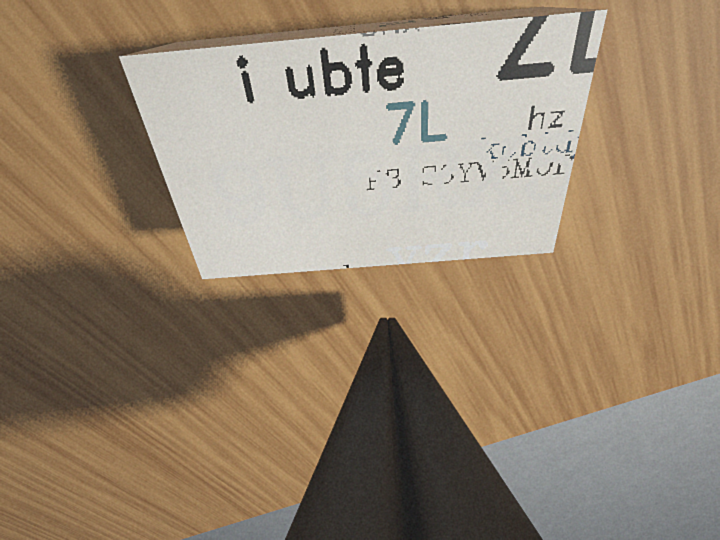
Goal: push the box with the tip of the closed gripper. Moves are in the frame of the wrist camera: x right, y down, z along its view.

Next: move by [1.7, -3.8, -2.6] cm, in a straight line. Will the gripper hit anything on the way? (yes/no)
yes

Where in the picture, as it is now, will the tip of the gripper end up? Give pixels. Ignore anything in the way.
[455, 206]

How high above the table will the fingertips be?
1.5 cm
